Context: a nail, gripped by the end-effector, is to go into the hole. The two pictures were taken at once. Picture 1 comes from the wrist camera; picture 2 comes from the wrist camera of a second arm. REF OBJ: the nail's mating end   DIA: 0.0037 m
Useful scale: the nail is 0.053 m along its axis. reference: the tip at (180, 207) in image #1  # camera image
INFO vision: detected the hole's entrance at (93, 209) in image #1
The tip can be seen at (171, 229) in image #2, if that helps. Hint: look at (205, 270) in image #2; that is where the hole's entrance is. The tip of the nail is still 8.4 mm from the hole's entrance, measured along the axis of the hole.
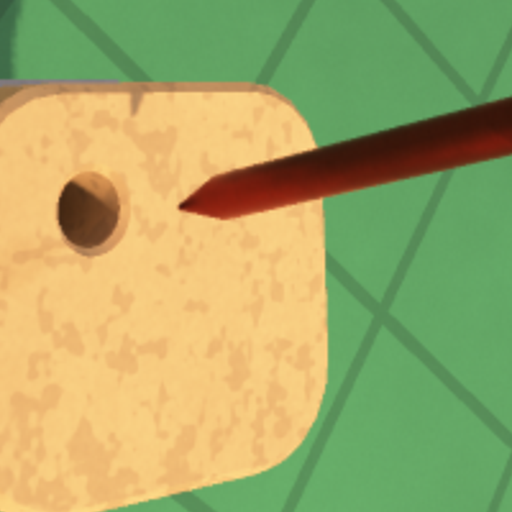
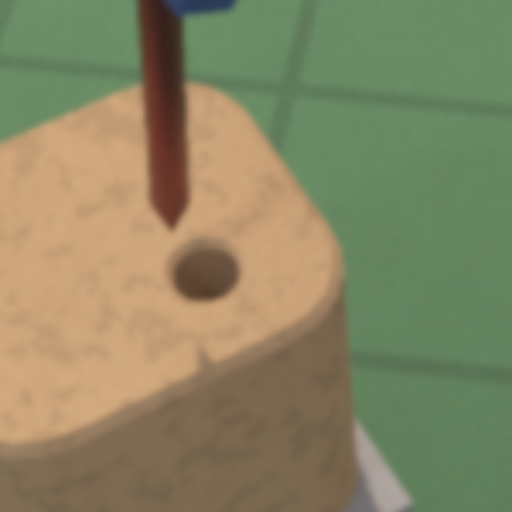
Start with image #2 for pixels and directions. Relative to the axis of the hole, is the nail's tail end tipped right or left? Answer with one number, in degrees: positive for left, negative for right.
-3
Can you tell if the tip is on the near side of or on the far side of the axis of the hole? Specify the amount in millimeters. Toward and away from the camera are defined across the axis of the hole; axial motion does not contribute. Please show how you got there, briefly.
Image #2: tip at (171, 229), hole at (205, 270)
Image #1: tip at (180, 207), hole at (93, 209)
Let g be the gap along the axis, d the offset away from image #2's camera, and s the offset to the right in image #2
s ≈ -2.5 mm
In image #2 it looks 4.2 mm out along the axis: 0.61 g + 0.79 d + 0.01 s = 4.2
In image #1 it looks -0.6 mm across the axis (down is positive): 0.97 d - 0.24 s = -0.6
Solving: g = 8.5 mm, d = -1.2 mm
So: near side, 1.2 mm
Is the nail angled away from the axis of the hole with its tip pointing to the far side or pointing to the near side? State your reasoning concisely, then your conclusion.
Tip at (171, 229)
30 mm back along its center line: (162, 46)
If it were straight, that would be at (133, 0)
The difference has a component of 45.3 px to the near side
At about 9.03 px/mm, that's 45.3 / 9.03 = 5.0 mm
Its tail end leans asin(5.0 / 30) = 10° that way, so its tip points to the far side
So: far side
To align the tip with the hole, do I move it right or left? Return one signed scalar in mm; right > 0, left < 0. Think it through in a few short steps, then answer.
Tip at (171, 229), hole at (205, 270)
Gap along the axis ≈ 8.4 mm
Pushed straight in, it lands at (180, 284)
Its miss has a component of 26.6 px left
Scale that way ≈ 10.71 px/mm
Offset = 26.6 / 10.71 = 2.5 mm
So: +2.5
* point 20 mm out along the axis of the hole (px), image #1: (248, 217)
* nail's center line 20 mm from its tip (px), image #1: (350, 165)
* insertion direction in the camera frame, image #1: [-0.65, 0.08, 0.76]
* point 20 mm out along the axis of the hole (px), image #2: (184, 132)
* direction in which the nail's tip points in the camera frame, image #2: [-0.07, 0.52, 0.85]
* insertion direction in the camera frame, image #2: [0.02, 0.65, 0.76]
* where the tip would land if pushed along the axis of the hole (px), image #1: (119, 204)
